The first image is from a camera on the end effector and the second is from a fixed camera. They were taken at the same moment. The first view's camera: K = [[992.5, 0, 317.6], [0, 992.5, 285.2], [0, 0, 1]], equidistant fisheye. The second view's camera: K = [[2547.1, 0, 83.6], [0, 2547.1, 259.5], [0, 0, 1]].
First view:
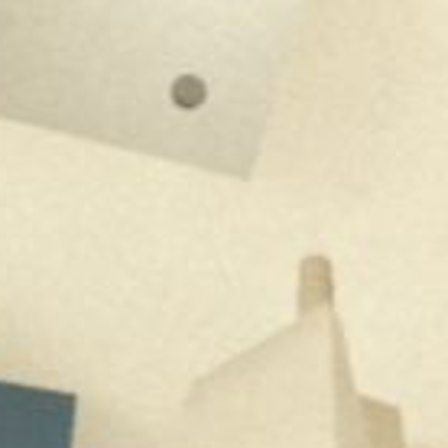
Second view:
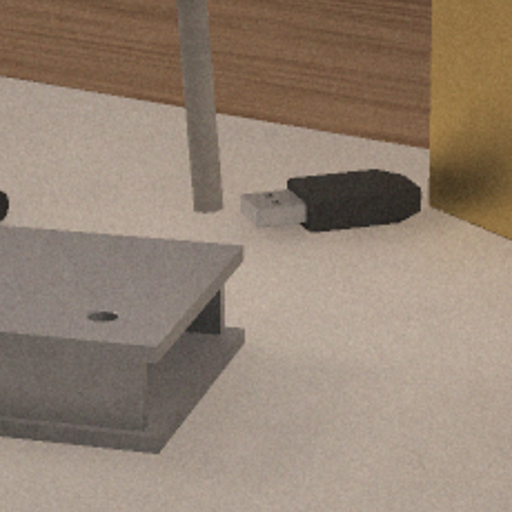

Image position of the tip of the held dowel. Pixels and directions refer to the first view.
x=315, y=270
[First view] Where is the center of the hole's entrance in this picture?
x=188, y=92
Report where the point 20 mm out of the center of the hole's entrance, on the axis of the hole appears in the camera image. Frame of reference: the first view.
x=181, y=127
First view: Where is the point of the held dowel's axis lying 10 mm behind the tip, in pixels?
x=315, y=297
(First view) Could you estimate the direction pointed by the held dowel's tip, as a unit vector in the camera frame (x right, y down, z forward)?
[0.00, -0.40, 0.92]
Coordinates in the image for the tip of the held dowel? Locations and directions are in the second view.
x=208, y=209
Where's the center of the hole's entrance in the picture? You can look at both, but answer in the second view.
x=103, y=315
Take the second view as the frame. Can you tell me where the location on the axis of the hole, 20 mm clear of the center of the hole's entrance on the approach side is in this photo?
x=100, y=212
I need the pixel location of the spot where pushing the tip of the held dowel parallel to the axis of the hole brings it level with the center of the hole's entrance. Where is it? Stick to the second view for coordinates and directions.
x=210, y=354
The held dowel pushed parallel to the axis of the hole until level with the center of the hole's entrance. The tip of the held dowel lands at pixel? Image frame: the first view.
x=305, y=204
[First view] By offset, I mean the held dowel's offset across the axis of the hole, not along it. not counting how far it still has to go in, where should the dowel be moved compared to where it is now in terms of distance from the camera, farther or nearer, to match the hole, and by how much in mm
nearer, 20.4 mm
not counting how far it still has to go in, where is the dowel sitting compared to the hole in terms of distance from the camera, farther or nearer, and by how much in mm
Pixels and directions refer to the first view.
farther, 20.4 mm
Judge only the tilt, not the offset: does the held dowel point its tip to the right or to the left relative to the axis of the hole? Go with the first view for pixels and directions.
right
